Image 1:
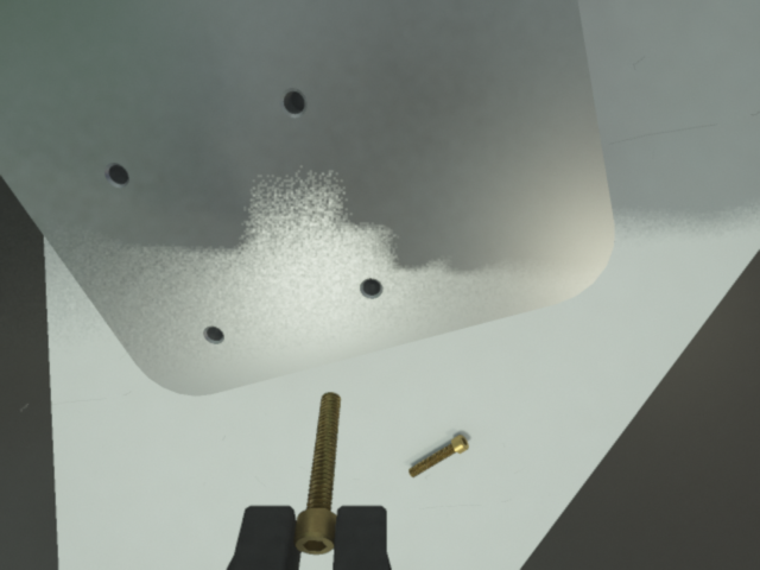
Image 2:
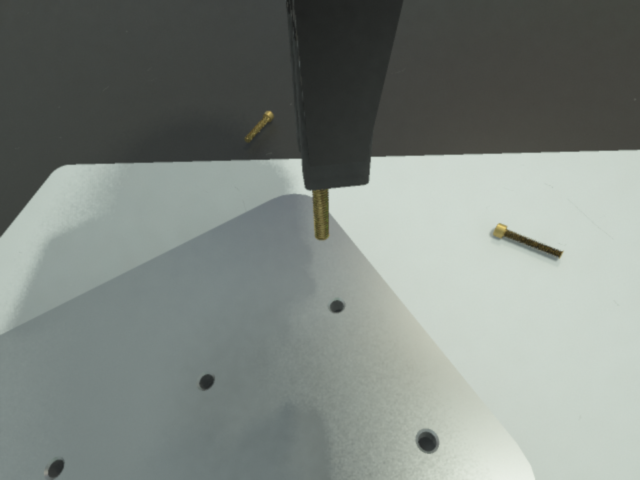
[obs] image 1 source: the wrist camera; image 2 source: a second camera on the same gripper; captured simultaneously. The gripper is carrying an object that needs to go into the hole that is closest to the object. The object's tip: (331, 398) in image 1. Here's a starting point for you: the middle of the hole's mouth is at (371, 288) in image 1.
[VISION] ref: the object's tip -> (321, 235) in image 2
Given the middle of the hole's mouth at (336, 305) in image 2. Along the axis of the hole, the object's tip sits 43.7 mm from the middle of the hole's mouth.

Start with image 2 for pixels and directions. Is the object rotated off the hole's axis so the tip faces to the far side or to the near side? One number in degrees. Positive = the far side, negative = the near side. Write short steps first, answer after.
If it were straight, the object would be seen about 40° from end-on
It's seen about 45° from end-on
Its tail end leans 45 - 40 = 5° to the far side, so its tip points to the near side
=> -5
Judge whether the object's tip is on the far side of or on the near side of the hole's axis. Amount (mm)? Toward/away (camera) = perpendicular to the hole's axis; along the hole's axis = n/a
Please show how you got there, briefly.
Image 2: tip at (321, 235), hole at (336, 305)
Image 1: tip at (331, 398), hole at (371, 288)
Let g be the gap along the axis, d the offset away from image 2's camera, and s the offset to the right in image 2
s ≈ 1.0 mm
In image 2 it looks 18.4 mm out along the axis: 0.49 g + 0.87 d - 0.01 s = 18.4
In image 1 it looks 22.0 mm out along the axis: 0.47 g - 0.22 d + 0.86 s = 22.0
Solving: g = 43.4 mm, d = -3.3 mm
=> near side, 3.3 mm
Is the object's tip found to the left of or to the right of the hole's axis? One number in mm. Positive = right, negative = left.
1.0
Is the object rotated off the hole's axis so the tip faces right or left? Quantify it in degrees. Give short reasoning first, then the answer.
Tip at (321, 235)
10 mm back along its center line: (320, 206)
If it were straight, that would be at (315, 210)
The difference has a component of 6.2 px right
At about 4.12 px/mm, that's 6.2 / 4.12 = 1.5 mm
Its tail end leans asin(1.5 / 10) = 9° that way, so its tip points left
=> left, 9°
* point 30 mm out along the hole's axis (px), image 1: (357, 352)
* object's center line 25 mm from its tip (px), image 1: (316, 530)
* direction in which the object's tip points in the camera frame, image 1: [0.00, -0.58, 0.82]
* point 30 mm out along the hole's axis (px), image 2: (323, 256)
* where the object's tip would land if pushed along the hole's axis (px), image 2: (341, 313)
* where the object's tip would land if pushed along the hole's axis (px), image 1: (359, 292)
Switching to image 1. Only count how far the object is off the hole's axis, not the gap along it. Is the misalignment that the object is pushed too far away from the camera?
Yes
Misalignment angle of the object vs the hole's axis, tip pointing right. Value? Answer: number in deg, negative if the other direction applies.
-6
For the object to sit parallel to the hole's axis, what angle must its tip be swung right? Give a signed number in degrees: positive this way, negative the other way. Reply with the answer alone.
6
